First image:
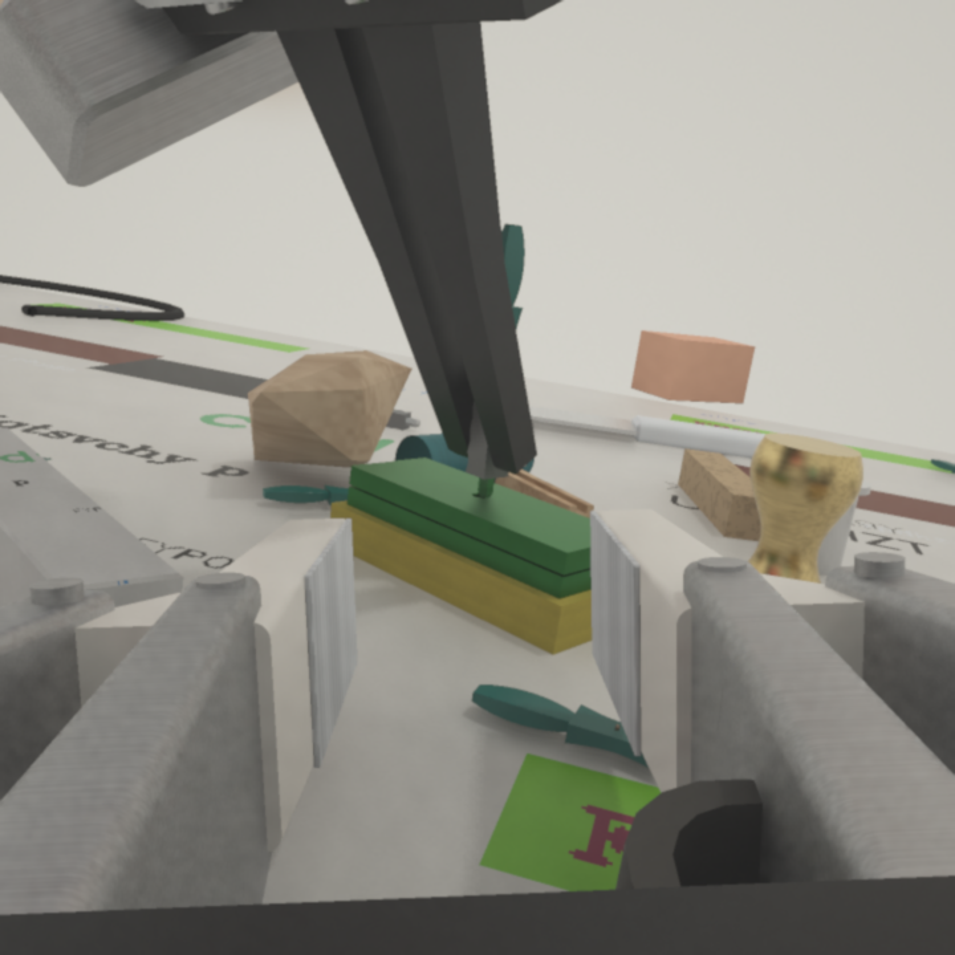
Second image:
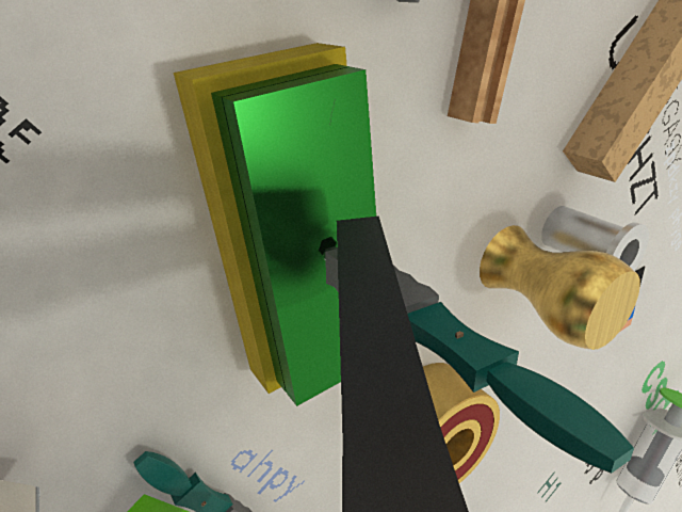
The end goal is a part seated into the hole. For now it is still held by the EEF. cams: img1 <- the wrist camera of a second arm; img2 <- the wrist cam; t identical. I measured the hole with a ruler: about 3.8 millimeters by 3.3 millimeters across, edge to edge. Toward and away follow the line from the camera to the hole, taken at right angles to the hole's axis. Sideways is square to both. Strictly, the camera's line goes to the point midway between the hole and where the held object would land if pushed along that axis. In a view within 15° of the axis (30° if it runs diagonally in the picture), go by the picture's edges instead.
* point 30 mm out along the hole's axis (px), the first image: [500, 357]
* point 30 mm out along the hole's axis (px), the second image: [442, 327]
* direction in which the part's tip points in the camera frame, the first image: [-0.10, 0.97, 0.23]
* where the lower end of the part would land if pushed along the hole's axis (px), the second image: [328, 252]
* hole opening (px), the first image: [480, 495]
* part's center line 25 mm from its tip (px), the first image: [496, 380]
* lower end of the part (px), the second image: [328, 253]
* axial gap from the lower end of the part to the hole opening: 0.2 mm
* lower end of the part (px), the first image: [484, 496]
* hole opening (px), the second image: [327, 246]
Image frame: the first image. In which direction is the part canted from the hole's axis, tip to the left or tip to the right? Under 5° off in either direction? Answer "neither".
neither
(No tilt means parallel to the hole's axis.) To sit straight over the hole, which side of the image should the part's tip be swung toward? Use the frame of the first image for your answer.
Left
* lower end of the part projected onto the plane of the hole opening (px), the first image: [484, 497]
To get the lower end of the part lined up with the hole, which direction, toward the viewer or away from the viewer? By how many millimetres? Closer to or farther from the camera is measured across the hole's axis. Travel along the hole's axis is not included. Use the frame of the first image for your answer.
0.9 mm away
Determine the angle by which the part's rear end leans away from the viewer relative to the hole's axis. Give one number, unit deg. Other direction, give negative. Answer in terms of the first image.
0
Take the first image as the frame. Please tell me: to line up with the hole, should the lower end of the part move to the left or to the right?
left
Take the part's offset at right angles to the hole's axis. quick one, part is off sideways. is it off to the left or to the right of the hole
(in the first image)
to the right
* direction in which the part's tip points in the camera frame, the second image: [-0.52, -0.36, 0.77]
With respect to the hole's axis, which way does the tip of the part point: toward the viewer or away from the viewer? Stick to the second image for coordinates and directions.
away
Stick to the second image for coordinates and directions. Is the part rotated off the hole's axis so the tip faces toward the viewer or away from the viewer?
away
